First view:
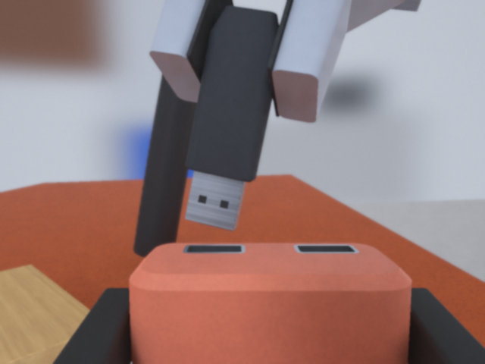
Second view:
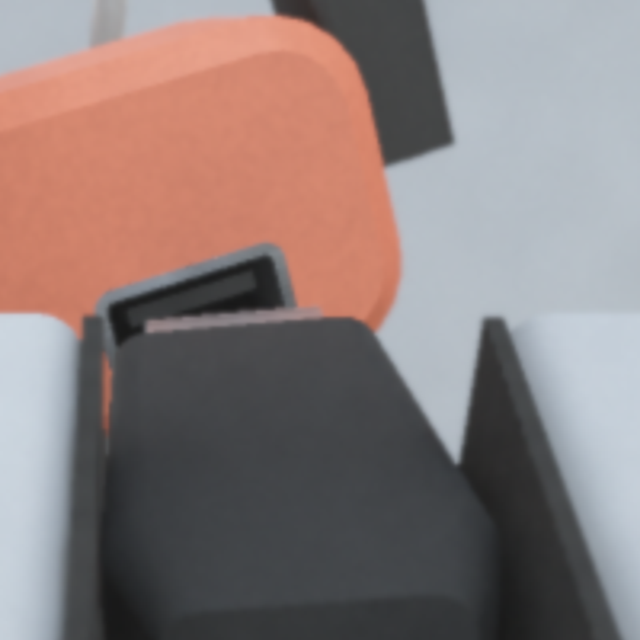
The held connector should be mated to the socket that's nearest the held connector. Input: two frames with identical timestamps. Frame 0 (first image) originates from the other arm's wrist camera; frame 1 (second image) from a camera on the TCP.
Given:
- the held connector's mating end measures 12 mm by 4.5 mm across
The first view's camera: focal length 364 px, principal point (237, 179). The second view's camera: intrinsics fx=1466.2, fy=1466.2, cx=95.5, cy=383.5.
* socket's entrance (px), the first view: (214, 248)
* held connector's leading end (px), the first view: (211, 223)
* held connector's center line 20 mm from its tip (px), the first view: (227, 141)
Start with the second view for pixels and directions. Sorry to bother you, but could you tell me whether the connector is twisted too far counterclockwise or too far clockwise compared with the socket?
Clockwise
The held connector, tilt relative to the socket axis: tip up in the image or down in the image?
up
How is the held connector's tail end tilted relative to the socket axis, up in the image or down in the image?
down
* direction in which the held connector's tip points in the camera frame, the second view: [0.03, -0.28, 0.96]
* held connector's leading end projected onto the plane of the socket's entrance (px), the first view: (211, 247)
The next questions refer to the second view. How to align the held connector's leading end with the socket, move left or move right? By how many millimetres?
1.3 mm left
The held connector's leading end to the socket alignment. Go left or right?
left
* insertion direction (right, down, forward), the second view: [-0.17, -0.23, 0.96]
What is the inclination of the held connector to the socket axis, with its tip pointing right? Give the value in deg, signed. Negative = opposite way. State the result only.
11
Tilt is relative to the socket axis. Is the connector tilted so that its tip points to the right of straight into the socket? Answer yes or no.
yes
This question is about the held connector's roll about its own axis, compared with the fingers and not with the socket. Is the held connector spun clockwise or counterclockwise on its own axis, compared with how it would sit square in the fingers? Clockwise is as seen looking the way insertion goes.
counterclockwise
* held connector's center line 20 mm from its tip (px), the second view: (257, 436)
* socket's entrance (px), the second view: (197, 312)
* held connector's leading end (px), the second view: (234, 344)
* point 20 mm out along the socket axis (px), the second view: (276, 374)
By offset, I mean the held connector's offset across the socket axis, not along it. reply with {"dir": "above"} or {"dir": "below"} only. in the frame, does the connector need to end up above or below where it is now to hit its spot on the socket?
{"dir": "above"}
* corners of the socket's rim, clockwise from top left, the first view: (189, 245), (241, 245), (241, 252), (186, 252)
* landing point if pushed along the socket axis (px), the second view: (214, 328)
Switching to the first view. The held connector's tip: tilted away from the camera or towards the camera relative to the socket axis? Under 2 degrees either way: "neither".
neither
